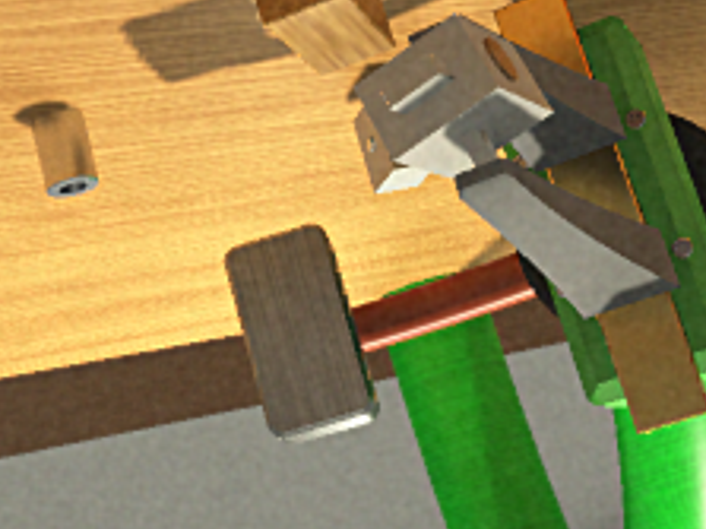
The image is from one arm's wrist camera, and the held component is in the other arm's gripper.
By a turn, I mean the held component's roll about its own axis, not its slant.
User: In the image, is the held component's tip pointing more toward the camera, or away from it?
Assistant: toward
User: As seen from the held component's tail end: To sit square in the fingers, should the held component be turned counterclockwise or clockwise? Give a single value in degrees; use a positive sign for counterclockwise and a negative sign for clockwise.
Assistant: 12
